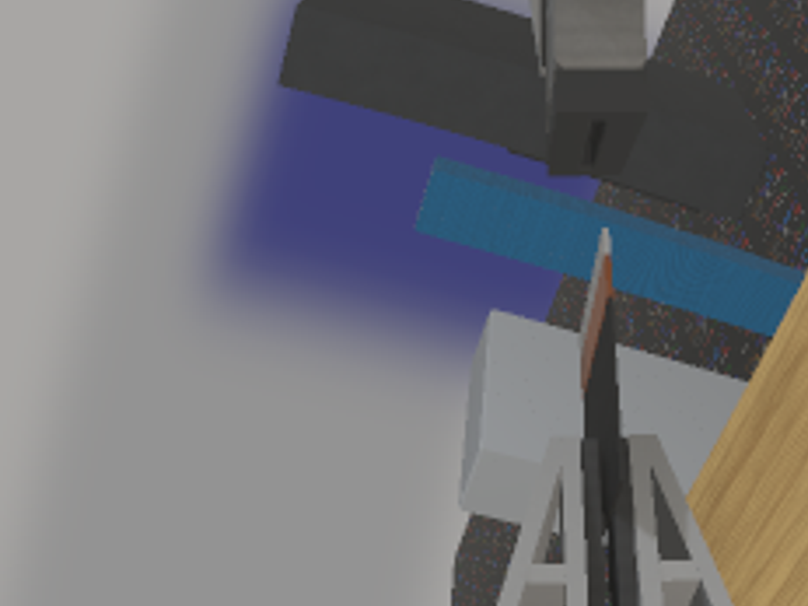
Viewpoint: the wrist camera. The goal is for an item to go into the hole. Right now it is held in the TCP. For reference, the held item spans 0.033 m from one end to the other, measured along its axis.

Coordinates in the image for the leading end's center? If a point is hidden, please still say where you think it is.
(592, 285)
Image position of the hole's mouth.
(592, 147)
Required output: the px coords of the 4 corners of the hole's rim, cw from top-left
(592, 122), (606, 121), (591, 169), (580, 169)
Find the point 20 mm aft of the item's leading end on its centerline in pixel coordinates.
(600, 424)
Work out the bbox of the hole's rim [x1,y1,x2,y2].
[580, 121, 606, 169]
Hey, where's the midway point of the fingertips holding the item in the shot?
(601, 457)
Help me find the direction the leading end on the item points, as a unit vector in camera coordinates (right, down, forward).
[-0.04, -0.88, 0.47]
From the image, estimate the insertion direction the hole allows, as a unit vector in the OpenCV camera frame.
[-0.02, -1.00, -0.05]
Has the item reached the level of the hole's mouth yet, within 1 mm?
No
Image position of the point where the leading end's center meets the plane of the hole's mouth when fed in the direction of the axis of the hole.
(589, 153)
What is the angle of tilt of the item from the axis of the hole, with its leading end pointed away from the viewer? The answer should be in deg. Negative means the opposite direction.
30
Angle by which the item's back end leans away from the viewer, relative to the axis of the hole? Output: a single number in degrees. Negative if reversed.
-30
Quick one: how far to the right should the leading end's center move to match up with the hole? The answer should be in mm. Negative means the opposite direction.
0.3
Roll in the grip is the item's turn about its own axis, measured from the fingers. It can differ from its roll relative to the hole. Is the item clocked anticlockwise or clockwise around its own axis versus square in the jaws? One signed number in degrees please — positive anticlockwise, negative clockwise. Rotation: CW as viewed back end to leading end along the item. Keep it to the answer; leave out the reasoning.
-4
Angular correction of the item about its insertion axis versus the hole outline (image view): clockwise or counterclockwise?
counterclockwise
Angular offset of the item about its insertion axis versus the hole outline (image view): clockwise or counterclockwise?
clockwise
